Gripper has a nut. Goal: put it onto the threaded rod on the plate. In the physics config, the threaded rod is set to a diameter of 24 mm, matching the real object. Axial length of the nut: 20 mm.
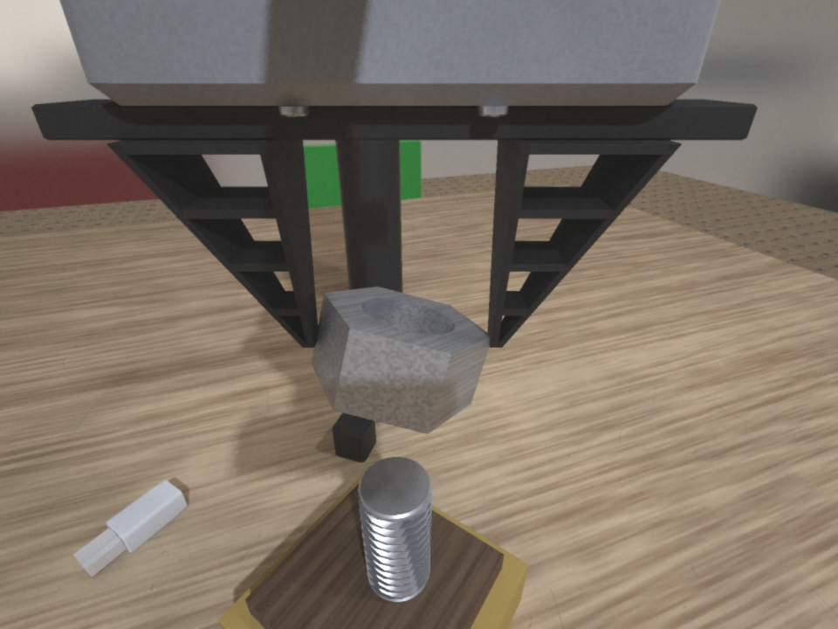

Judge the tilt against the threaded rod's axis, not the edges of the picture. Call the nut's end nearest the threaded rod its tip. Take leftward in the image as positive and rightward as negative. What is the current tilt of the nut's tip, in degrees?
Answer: 15°
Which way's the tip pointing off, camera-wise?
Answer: Toward the camera.
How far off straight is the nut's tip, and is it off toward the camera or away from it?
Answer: 11°, toward the camera
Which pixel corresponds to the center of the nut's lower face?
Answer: (390, 384)
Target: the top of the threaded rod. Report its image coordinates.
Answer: (395, 484)
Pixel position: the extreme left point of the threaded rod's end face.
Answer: (360, 486)
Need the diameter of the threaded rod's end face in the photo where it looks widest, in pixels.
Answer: 69
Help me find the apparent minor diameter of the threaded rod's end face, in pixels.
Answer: 58
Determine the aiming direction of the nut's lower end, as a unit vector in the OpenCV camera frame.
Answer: [-0.24, 0.93, 0.29]
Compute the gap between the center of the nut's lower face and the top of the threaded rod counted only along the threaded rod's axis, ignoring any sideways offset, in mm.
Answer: 39.8
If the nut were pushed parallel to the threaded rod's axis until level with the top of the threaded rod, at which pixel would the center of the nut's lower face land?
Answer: (395, 484)
